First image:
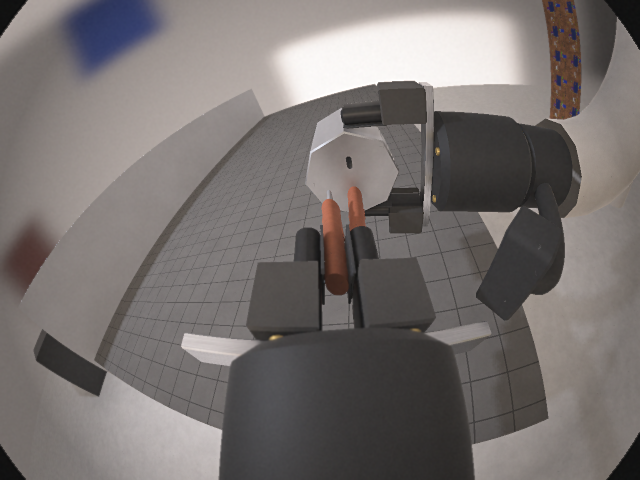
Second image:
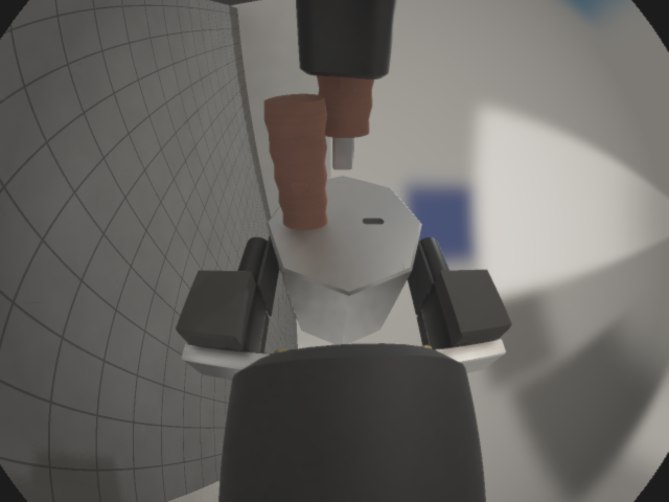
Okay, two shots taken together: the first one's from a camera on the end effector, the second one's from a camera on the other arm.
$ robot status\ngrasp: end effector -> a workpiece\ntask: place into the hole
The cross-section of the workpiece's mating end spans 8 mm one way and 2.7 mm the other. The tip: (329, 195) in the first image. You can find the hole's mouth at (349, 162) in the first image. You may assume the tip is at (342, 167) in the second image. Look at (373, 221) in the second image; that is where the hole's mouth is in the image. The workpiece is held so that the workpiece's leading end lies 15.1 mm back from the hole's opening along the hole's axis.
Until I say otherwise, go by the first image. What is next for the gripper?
Swing the workpiece's back end 4° left, pivoting on its tip. Move the workpiece 12 mm right and 14 mm closer to the camera. Then guide it straight in.
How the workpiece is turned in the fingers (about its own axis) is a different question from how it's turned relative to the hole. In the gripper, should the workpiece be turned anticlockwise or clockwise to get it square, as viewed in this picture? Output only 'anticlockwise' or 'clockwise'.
clockwise
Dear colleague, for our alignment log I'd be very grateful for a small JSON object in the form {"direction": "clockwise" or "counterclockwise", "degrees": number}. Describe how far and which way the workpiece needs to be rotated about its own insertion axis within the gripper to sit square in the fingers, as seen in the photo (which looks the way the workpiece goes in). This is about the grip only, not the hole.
{"direction": "clockwise", "degrees": 13}
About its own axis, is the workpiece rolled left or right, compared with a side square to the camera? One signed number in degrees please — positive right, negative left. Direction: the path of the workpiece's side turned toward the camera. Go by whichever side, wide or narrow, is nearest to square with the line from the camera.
-9
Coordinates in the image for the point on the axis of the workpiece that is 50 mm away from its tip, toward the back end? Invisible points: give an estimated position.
(335, 258)
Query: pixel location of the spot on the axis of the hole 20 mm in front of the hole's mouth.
(350, 178)
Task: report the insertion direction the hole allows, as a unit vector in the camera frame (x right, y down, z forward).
[0.07, -0.71, 0.70]
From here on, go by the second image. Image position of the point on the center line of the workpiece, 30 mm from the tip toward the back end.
(345, 95)
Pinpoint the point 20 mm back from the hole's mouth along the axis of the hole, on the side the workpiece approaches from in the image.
(380, 179)
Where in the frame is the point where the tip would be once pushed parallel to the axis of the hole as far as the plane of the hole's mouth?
(341, 197)
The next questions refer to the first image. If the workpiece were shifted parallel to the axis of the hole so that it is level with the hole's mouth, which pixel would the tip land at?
(330, 182)
